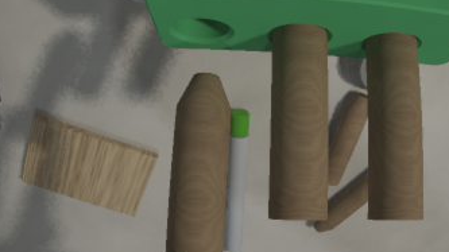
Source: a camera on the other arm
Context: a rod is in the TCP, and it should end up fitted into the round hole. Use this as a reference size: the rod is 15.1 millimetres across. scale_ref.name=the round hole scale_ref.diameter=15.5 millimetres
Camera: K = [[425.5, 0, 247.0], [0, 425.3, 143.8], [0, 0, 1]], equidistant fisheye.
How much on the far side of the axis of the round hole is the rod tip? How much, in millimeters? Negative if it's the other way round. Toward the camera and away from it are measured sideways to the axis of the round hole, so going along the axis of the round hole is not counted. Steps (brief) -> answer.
Tip at (206, 77), round hole at (201, 31)
Gap along the axis ≈ 10.7 mm
Pushed straight in, it lands at (208, 41)
Its miss has a component of 9.2 px away from the camera
Scale that way ≈ 1.33 px/mm
Offset = 9.2 / 1.33 = 6.9 mm
Final answer: 6.9
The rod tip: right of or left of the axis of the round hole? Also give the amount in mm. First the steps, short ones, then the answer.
Tip at (206, 77), round hole at (201, 31)
Gap along the axis ≈ 10.7 mm
Pushed straight in, it lands at (208, 41)
Its miss has a component of 7.6 px right
Scale that way ≈ 3.58 px/mm
Offset = 7.6 / 3.58 = 2.1 mm
Final answer: Right, 2.1 mm
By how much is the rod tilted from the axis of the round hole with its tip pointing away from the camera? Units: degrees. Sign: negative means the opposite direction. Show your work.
If it were straight, the rod would be seen about 73° from end-on
It's seen about 71° from end-on
Its tail end leans 73 - 71 = 2° towards the camera, so its tip points away from the camera
Final answer: 2
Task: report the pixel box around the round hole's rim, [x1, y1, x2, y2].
[173, 20, 229, 42]
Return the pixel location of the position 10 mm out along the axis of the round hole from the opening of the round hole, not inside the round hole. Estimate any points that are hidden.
(199, 66)
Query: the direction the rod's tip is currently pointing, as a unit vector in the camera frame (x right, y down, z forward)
[0.05, -0.98, 0.19]
